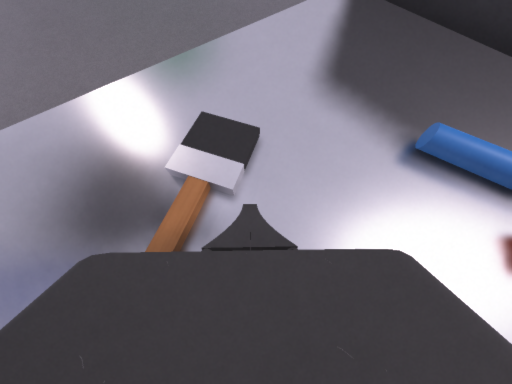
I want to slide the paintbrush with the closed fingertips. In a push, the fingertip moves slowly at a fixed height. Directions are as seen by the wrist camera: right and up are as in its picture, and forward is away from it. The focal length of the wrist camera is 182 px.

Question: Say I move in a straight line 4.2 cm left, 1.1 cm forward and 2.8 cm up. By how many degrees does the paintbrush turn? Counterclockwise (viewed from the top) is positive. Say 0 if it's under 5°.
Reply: 0
